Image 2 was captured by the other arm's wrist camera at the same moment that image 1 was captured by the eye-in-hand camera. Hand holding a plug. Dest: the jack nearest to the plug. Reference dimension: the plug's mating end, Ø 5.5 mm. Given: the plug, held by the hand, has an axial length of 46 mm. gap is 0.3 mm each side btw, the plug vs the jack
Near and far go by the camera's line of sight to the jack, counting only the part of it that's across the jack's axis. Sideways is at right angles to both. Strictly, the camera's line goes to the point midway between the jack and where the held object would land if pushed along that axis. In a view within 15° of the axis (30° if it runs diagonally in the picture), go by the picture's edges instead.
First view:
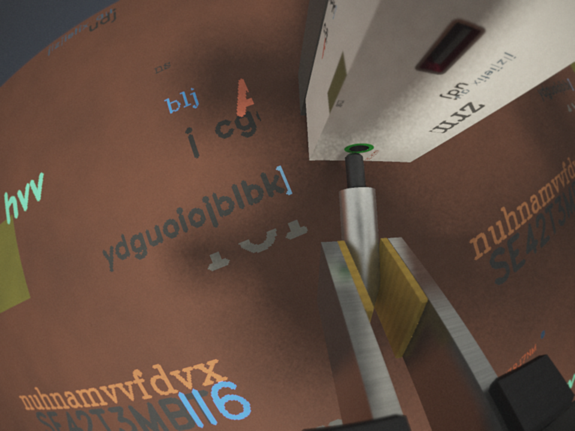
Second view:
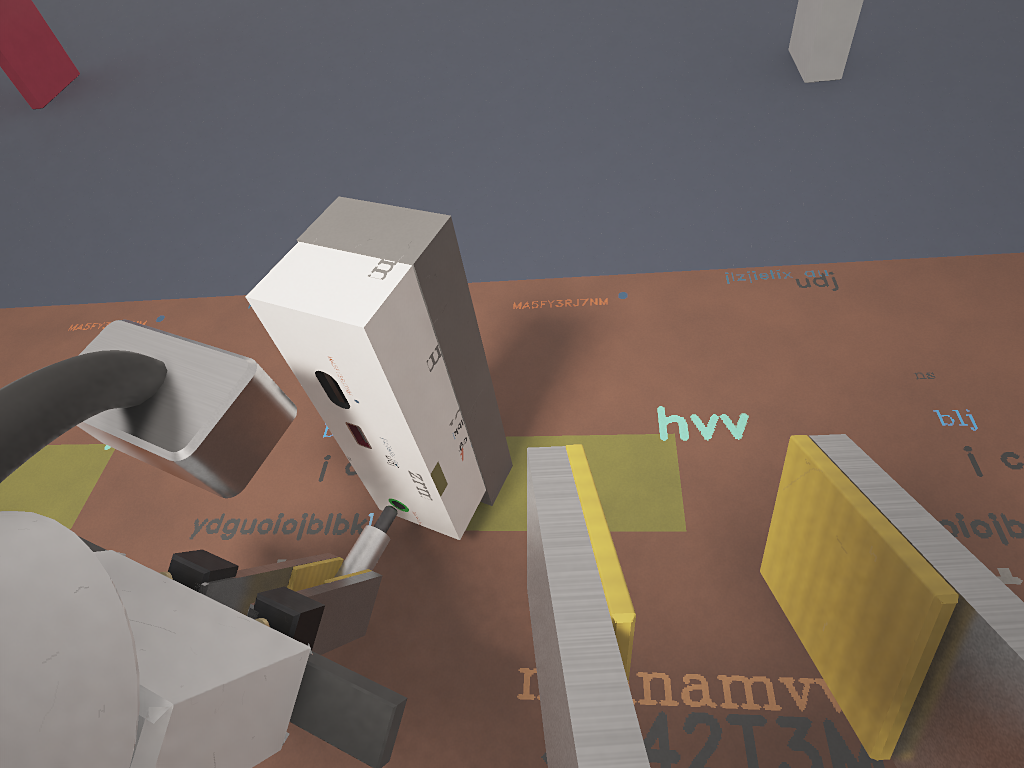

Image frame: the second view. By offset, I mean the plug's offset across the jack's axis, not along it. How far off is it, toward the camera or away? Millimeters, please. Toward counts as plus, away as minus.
-1.2 mm

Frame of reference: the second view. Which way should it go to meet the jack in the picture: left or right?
Right

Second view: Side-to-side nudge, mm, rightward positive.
1.4 mm
